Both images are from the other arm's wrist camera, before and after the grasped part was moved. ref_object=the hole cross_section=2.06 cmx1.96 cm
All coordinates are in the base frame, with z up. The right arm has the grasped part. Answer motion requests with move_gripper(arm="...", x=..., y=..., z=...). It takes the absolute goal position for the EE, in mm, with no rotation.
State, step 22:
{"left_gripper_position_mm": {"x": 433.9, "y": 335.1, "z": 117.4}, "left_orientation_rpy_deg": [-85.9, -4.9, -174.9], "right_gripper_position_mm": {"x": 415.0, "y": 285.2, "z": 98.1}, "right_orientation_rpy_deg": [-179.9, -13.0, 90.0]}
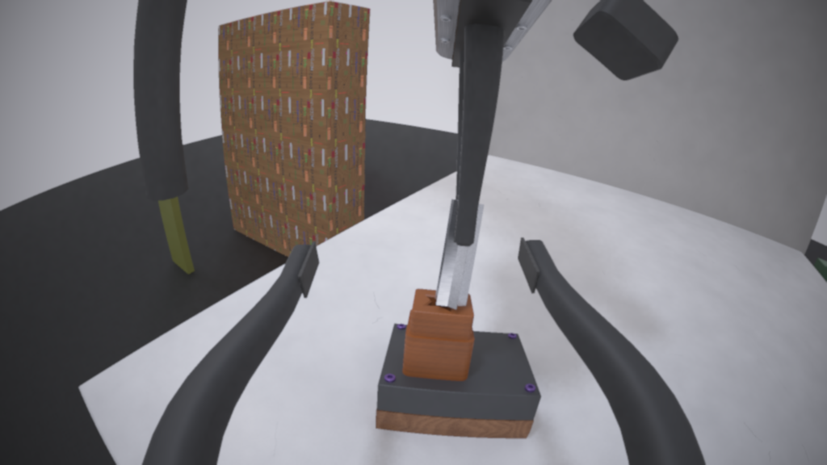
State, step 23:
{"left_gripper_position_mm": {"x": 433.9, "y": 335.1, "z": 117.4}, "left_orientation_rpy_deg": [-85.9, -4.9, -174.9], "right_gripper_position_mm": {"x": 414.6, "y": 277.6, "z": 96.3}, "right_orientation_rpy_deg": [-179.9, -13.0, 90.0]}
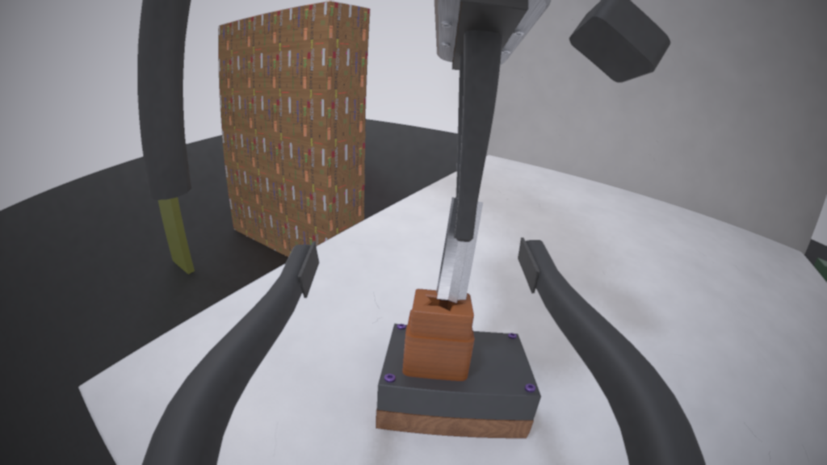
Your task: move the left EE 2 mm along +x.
move_gripper(arm="left", x=435.9, y=335.1, z=117.4)
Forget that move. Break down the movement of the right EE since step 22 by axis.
{"x": -0.4, "y": -7.6, "z": -1.8}
